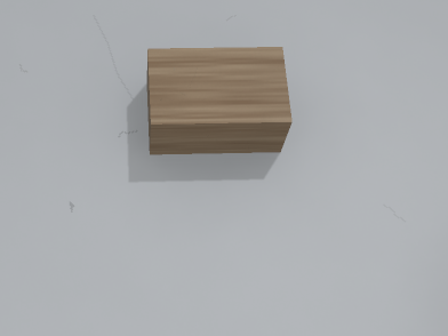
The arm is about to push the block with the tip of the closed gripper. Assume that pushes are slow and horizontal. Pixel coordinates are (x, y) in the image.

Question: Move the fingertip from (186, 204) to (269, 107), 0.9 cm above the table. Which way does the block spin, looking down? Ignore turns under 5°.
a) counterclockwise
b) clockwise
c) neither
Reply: a
